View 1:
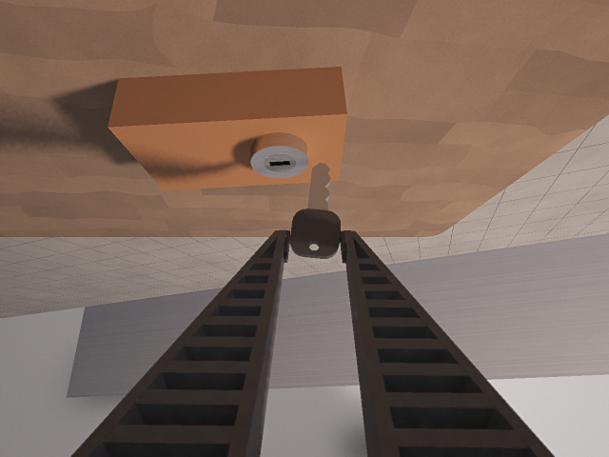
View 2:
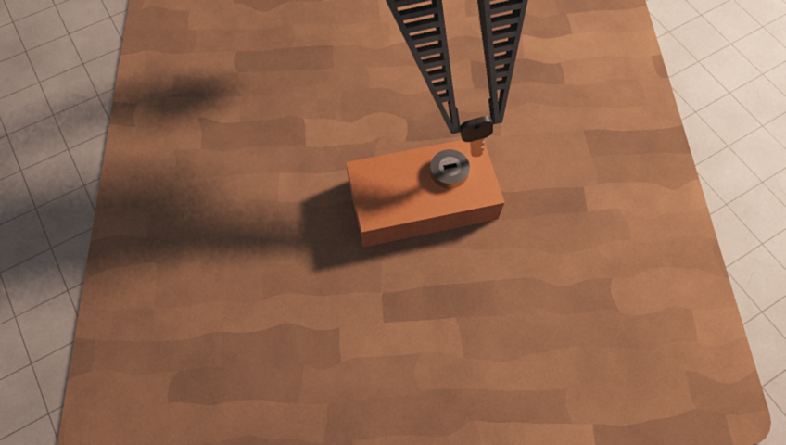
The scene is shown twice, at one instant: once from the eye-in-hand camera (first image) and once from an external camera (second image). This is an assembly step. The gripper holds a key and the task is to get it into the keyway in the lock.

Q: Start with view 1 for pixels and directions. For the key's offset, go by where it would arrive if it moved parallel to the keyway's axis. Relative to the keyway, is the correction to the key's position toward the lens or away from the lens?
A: Away from the lens

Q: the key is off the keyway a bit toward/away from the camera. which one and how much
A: toward, 3 mm

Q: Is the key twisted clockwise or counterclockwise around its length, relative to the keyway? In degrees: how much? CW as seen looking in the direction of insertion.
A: 1° clockwise

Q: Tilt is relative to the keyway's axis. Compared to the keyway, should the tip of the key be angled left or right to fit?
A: Left.
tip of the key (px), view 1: (322,164)
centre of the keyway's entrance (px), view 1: (279,163)
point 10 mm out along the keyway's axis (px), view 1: (280,182)
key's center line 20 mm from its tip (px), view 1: (318,205)
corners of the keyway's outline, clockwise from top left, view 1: (269,161), (289,160), (290,164), (270,166)
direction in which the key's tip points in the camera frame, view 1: [0.10, -0.92, 0.38]
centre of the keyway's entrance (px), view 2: (450,166)
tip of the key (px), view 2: (477,155)
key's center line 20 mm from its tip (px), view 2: (477,139)
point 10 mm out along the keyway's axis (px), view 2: (451,158)
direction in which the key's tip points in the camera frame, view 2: [0.15, 0.38, 0.92]
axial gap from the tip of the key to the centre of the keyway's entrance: 4 mm
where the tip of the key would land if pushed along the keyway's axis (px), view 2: (476,157)
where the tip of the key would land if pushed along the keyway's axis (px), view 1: (321,158)

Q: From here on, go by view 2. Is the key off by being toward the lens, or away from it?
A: Away from the lens, 10 mm.

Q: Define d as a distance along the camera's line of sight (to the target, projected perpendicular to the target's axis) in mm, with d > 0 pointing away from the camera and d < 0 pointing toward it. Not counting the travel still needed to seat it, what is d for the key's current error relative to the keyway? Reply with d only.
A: 10
